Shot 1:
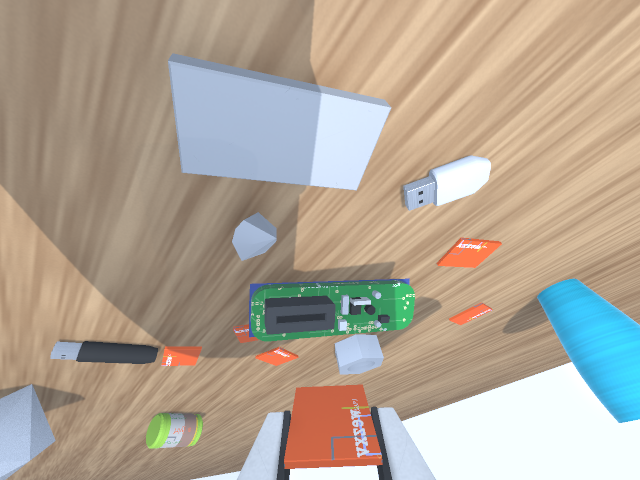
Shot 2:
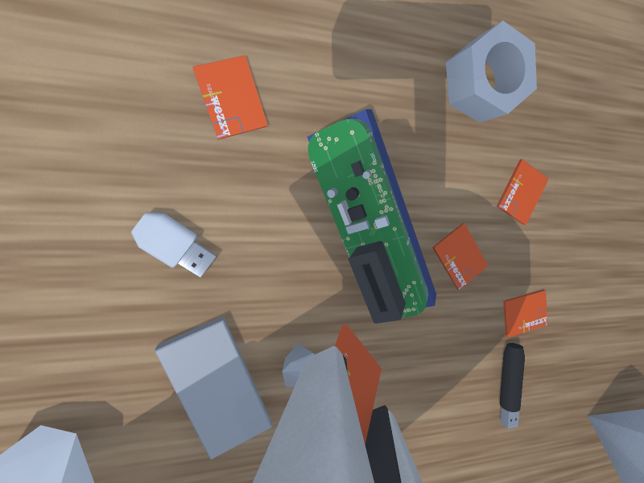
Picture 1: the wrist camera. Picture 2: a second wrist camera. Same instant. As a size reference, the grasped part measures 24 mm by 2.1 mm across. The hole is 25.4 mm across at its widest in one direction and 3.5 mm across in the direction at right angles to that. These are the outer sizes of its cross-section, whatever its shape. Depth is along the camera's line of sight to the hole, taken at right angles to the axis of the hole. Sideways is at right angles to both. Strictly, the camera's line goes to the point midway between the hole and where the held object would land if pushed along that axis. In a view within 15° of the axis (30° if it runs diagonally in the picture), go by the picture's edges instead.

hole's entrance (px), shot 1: (301, 318)
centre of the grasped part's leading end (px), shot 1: (329, 388)
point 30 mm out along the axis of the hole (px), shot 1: (316, 348)
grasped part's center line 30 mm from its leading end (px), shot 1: (332, 456)
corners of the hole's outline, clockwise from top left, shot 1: (277, 317), (325, 314), (325, 320), (277, 323)
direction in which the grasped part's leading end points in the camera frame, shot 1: [0.01, -0.03, 1.00]
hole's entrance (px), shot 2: (374, 289)
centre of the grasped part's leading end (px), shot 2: (362, 347)
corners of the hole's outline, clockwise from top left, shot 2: (362, 266), (368, 264), (387, 311), (380, 312)
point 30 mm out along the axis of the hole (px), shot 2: (357, 325)
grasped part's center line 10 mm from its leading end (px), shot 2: (355, 373)
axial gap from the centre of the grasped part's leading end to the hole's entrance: 46 mm
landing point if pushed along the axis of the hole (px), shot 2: (388, 284)
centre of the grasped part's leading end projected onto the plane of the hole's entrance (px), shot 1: (303, 331)
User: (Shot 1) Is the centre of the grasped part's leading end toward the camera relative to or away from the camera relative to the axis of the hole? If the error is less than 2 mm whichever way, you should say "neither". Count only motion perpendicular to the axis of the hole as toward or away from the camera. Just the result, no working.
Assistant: away
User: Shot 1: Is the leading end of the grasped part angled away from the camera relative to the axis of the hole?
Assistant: yes
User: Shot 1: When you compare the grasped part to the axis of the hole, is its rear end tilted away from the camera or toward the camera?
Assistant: toward
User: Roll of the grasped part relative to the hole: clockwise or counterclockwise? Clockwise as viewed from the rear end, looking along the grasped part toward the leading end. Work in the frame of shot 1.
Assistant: counterclockwise
